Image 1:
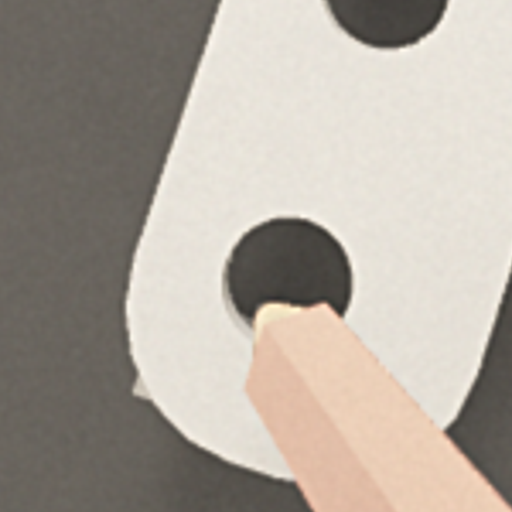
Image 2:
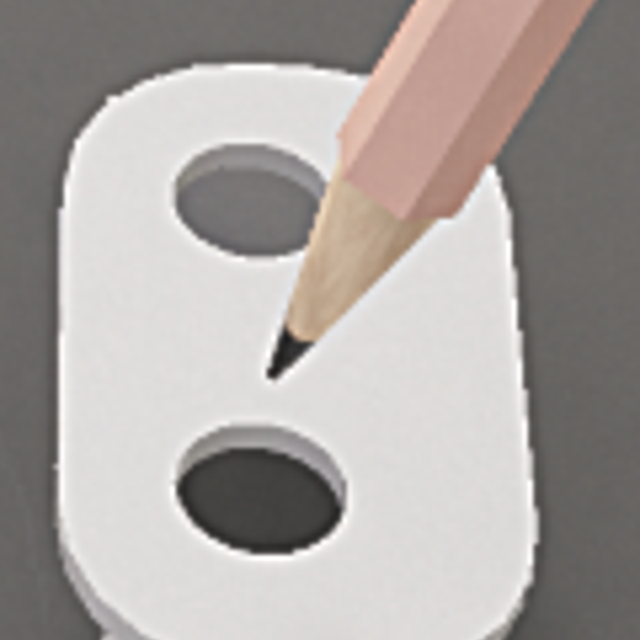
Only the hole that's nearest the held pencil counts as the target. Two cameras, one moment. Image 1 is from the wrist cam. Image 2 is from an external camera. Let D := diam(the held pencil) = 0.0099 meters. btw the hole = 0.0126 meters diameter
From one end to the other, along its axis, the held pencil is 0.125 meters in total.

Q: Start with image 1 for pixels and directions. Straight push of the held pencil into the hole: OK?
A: No. Swing the held pencil's back end 21° to the left, pivoting on its leading end. Then slide it straight in.
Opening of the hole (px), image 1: (287, 283)
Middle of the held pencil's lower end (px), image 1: (262, 308)
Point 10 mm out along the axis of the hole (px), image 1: (266, 312)
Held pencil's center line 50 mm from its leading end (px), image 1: (402, 499)
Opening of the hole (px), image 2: (261, 488)
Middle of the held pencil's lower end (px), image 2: (272, 376)
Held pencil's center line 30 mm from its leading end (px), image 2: (466, 62)
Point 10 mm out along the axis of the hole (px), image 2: (275, 395)
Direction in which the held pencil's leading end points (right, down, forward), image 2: [-0.37, 0.75, 0.55]
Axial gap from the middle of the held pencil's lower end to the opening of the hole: 1.13 cm
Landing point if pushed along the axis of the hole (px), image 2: (255, 480)
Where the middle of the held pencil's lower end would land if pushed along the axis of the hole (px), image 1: (286, 275)
